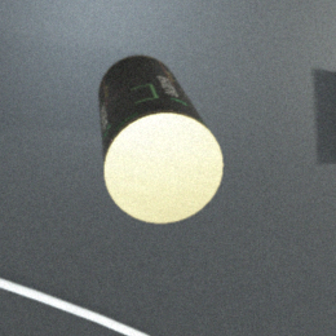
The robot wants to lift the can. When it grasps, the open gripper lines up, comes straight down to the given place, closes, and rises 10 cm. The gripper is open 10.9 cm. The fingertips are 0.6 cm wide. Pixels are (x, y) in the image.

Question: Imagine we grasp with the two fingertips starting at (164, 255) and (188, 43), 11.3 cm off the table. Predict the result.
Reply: It's held firmly, and lifts cleanly.
